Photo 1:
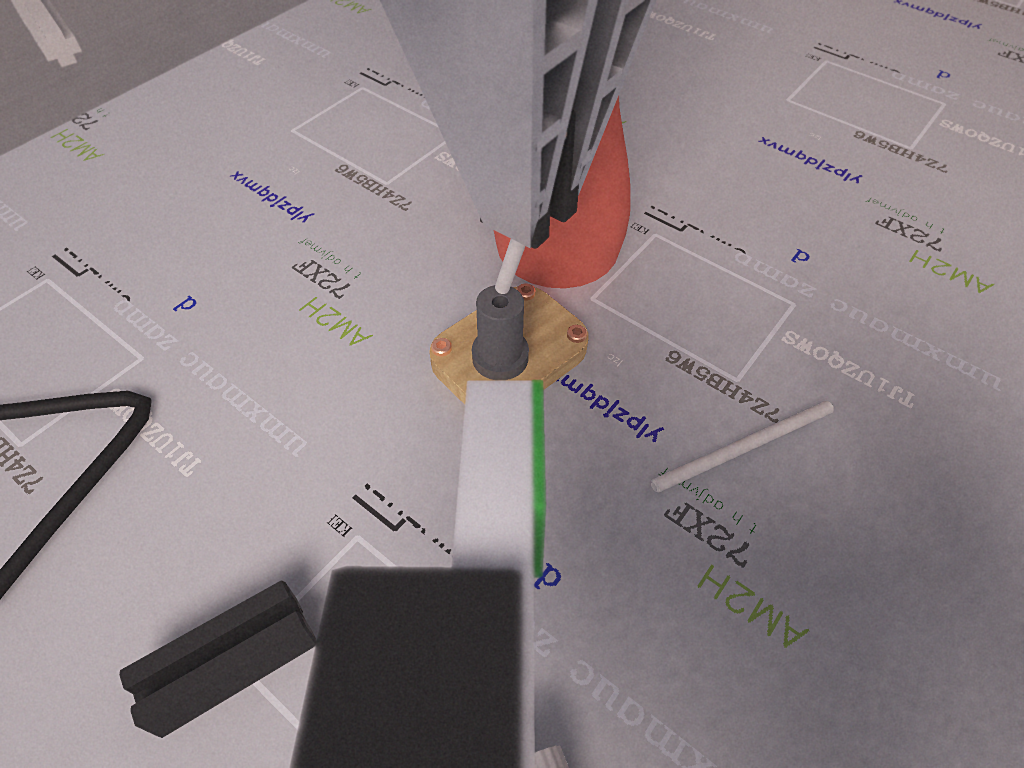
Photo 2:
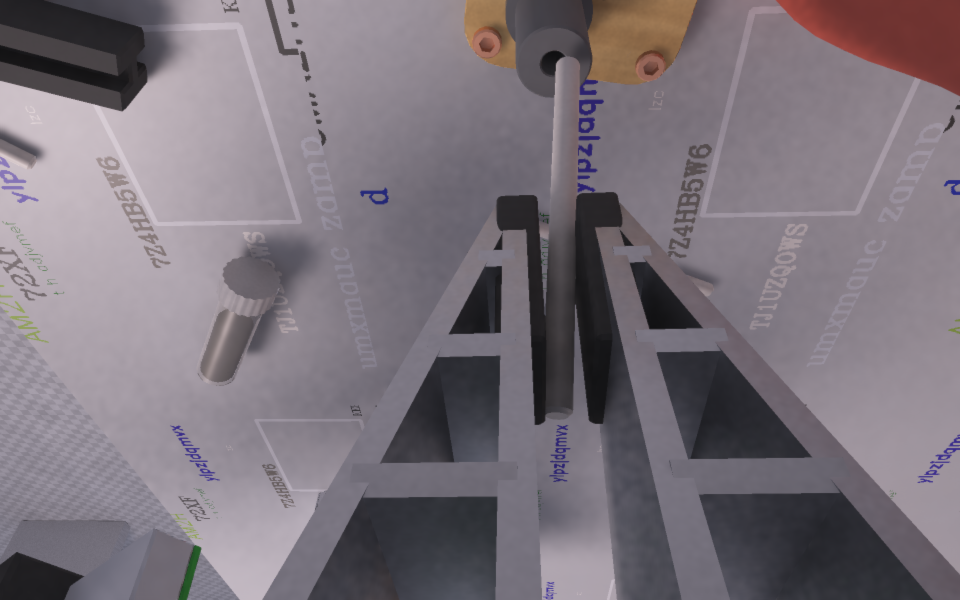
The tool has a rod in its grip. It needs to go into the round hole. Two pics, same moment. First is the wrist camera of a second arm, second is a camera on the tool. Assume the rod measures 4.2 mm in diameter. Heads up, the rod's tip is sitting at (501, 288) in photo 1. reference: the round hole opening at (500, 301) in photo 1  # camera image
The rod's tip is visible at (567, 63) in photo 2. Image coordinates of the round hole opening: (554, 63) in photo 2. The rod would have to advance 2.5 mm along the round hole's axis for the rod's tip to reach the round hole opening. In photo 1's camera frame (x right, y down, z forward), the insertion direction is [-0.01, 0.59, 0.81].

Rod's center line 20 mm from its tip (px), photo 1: (515, 250)
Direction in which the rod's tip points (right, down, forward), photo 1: [-0.18, 0.38, 0.91]
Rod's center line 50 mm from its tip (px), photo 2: (560, 317)
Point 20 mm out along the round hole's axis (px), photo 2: (559, 121)
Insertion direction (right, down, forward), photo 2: [0.03, -0.71, 0.70]
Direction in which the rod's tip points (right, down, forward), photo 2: [0.08, -0.88, 0.47]
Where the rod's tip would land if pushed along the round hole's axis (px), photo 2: (567, 57)
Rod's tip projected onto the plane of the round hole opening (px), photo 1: (501, 294)
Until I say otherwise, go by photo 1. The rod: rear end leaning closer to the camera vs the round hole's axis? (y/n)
Yes
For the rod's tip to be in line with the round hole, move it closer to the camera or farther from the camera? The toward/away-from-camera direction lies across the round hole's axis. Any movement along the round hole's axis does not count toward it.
Closer
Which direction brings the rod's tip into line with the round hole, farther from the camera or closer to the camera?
Closer
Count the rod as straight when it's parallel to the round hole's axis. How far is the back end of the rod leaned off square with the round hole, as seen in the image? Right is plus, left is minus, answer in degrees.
10°
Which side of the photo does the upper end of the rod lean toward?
The right.
